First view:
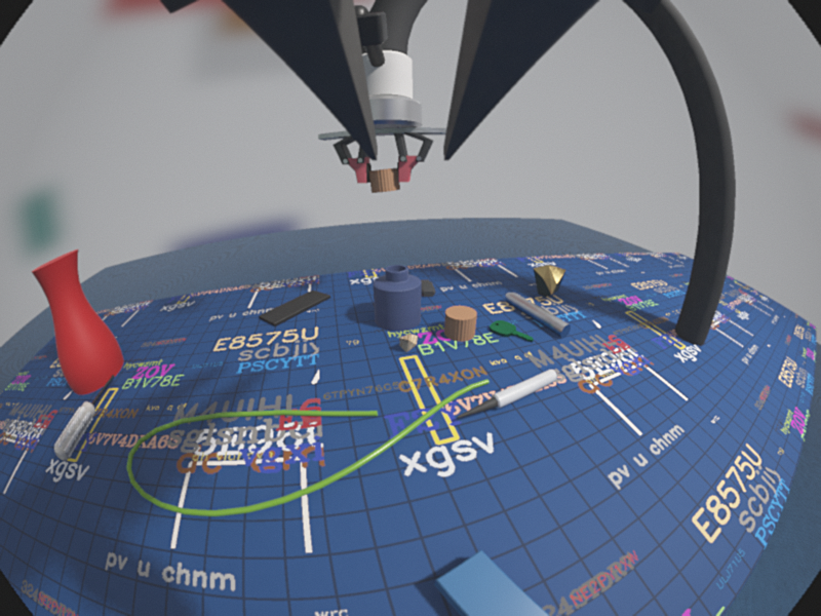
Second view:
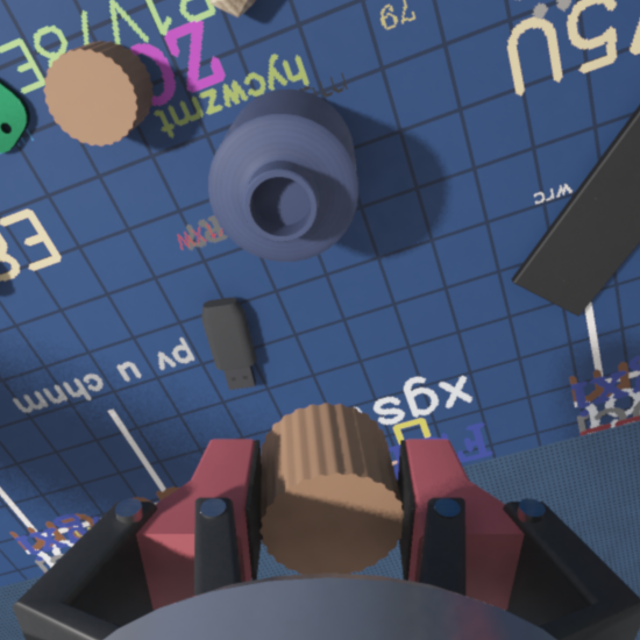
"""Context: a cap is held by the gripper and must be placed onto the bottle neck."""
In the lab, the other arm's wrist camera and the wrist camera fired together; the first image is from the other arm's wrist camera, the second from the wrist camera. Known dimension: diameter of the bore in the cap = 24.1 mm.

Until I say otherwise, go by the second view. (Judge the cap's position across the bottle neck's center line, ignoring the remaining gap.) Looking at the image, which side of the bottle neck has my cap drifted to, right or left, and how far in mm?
Right, 16.9 mm
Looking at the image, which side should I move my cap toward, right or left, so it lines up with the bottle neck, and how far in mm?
Left, 16.9 mm
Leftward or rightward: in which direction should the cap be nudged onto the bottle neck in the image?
Leftward
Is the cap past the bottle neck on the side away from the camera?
Yes
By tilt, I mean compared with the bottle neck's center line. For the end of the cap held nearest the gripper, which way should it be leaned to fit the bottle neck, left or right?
left
